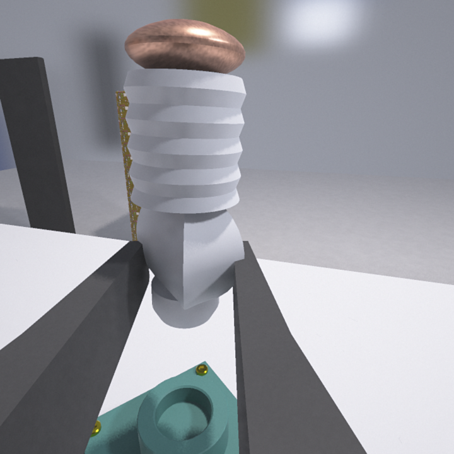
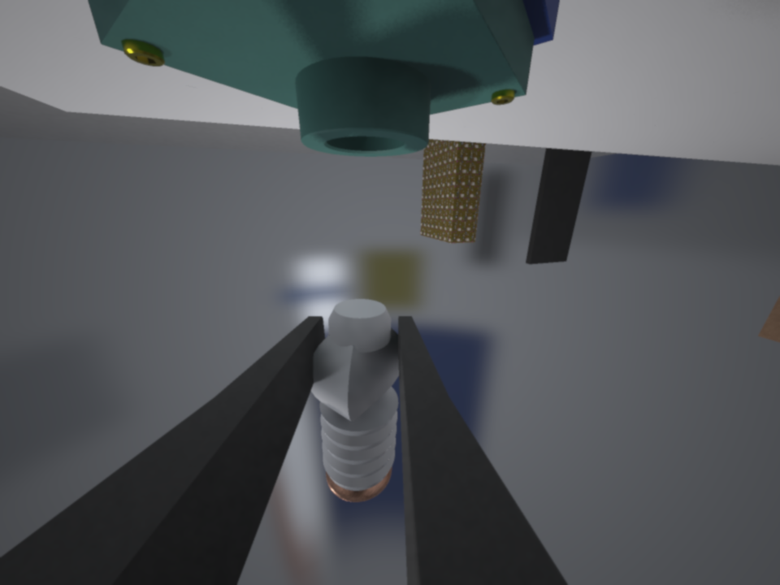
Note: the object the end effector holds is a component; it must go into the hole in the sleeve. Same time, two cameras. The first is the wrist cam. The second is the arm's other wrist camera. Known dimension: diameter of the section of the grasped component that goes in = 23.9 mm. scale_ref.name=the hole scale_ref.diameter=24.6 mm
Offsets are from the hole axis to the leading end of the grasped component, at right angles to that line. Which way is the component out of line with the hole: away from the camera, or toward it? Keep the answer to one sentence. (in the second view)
It is out of line toward the camera.
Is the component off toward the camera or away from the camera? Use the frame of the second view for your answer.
toward the camera
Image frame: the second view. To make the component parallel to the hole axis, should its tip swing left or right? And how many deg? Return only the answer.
left, 2.6°
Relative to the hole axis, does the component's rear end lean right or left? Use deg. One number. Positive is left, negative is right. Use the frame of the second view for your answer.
+2.6
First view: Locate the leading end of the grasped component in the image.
(185, 310)
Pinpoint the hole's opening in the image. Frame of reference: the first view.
(183, 410)
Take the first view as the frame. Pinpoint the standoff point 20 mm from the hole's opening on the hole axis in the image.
(181, 375)
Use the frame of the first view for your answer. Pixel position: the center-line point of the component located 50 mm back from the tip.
(186, 175)
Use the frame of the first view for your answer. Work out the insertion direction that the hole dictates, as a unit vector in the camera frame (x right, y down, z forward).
[0.00, 0.94, 0.34]
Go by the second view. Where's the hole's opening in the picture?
(366, 146)
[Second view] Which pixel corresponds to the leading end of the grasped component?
(360, 307)
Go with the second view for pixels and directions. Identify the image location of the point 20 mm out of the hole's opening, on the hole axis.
(368, 212)
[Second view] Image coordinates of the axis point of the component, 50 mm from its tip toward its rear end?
(359, 412)
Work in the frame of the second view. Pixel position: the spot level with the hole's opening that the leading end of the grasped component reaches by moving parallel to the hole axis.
(353, 144)
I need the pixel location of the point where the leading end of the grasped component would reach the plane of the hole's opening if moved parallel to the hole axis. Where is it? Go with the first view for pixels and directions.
(191, 416)
